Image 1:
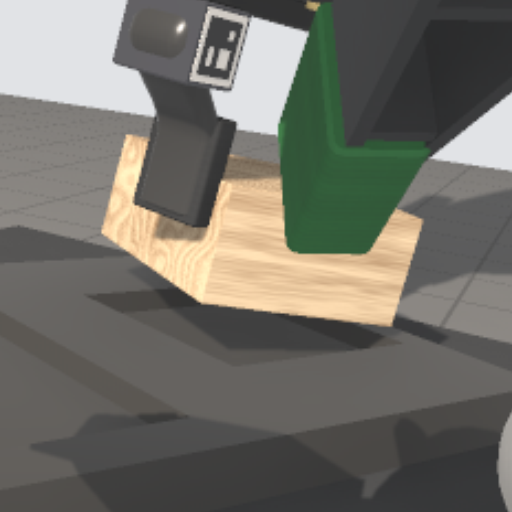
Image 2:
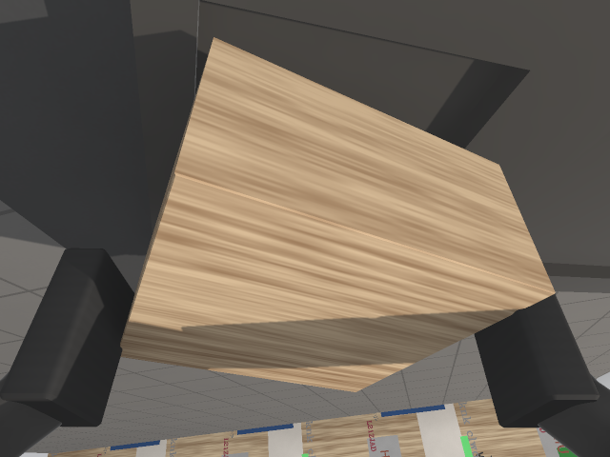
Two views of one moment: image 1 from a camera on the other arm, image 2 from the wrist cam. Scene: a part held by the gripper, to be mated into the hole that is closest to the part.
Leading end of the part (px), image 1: (239, 278)
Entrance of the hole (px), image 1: (240, 318)
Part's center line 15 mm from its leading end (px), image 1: (255, 221)
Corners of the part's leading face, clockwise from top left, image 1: (101, 233), (269, 258), (390, 327), (201, 303)
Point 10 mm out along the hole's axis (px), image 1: (245, 279)
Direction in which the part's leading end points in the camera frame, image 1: [-0.24, 0.96, 0.16]
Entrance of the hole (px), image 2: (328, 159)
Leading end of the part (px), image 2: (304, 208)
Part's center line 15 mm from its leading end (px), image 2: (303, 268)
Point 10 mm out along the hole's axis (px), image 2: (334, 198)
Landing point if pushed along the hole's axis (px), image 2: (300, 177)
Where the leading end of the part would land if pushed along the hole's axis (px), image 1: (235, 309)
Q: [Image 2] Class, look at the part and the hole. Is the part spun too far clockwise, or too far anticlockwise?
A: clockwise
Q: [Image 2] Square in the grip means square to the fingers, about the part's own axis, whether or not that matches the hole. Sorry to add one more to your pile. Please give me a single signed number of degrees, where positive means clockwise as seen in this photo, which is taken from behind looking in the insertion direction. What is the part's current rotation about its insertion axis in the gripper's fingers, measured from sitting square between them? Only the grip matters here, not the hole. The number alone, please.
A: 25.5
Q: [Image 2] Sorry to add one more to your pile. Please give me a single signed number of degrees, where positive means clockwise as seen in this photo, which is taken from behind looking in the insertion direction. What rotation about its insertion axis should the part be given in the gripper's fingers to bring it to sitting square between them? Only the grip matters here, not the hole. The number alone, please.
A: -25.5
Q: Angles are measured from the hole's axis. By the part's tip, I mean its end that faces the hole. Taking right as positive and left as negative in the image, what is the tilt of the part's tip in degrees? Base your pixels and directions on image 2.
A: 4.2°
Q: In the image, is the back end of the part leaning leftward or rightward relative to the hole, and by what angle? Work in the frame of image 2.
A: Leftward, 4.2°
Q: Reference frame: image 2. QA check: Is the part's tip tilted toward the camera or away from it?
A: The tip is tilted 6.5° away from the camera.
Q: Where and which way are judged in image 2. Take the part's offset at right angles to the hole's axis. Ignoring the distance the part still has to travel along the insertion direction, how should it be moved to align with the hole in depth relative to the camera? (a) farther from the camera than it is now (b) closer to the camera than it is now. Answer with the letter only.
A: b
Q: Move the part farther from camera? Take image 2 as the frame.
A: No
